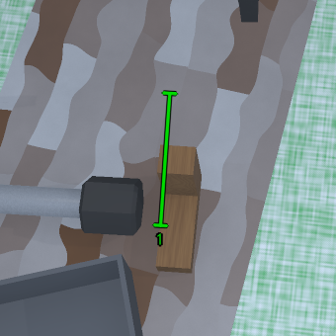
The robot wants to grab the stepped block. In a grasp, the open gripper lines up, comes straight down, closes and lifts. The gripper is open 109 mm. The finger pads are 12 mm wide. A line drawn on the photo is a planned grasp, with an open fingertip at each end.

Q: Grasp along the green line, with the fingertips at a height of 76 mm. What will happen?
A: The fingers miss it, and close on air.
